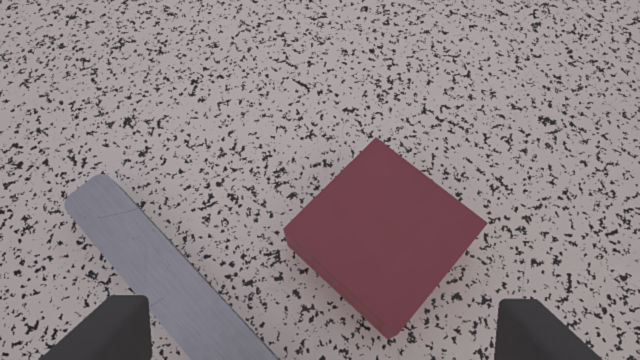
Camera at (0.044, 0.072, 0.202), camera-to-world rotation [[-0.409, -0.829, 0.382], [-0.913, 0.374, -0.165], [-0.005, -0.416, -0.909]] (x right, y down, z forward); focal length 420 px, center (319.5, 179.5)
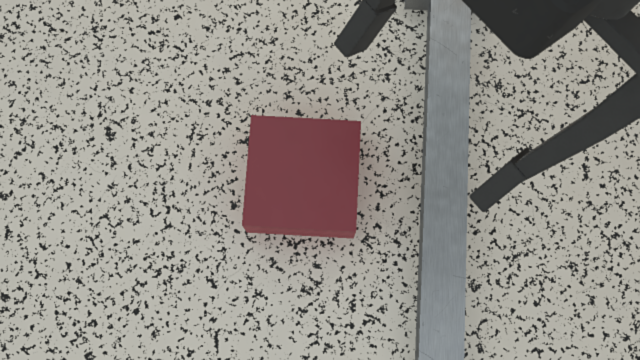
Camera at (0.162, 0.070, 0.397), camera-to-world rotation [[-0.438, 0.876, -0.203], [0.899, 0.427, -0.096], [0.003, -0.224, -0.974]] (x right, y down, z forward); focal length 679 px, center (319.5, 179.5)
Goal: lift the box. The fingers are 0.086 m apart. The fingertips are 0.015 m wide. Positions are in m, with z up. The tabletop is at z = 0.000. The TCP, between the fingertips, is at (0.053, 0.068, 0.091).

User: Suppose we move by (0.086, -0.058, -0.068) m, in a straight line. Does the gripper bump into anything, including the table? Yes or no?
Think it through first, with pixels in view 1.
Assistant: Path of the gripper's tip: (322, 329) to (357, 124)
Height above the table: 0.091 m to 0.023 m
Nothing is in the way.
Answer: No

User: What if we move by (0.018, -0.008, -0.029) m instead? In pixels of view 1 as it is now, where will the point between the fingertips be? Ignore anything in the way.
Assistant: (322, 275)

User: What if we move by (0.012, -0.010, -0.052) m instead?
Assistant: (332, 299)

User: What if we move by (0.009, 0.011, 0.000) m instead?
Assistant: (270, 314)
